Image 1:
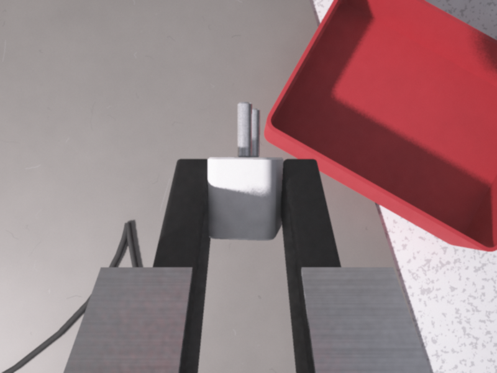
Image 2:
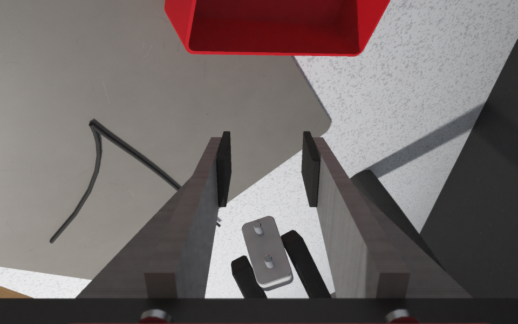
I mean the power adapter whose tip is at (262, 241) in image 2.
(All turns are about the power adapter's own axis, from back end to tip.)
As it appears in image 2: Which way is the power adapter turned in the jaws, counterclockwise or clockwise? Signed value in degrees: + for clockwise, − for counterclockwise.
9
